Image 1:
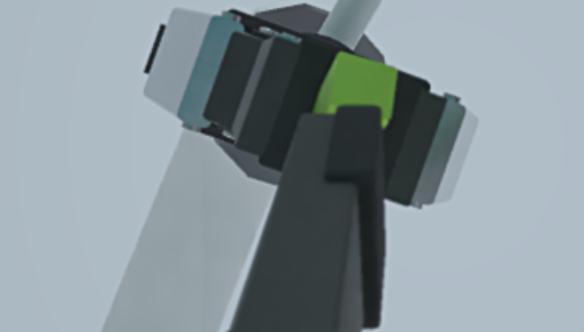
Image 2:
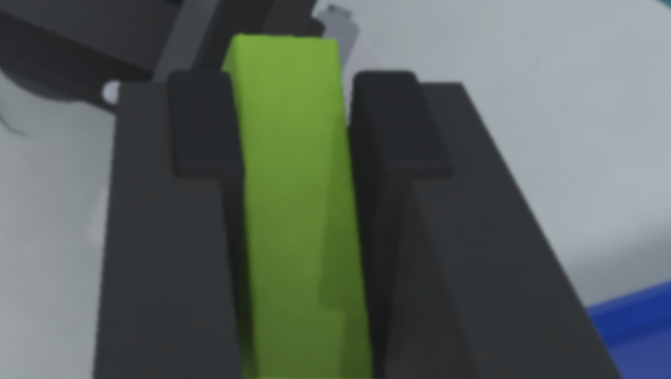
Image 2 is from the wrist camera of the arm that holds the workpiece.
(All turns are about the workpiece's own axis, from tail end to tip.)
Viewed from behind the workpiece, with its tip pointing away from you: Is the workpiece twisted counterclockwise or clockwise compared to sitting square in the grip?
Clockwise
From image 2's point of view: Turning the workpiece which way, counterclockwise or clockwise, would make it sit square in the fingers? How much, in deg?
Counterclockwise, 6 degrees
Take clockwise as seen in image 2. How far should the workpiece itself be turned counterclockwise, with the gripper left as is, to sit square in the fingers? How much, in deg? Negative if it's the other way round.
+6
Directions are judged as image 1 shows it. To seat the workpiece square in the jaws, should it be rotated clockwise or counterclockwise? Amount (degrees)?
Clockwise, 6 degrees
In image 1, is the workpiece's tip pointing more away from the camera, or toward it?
Toward
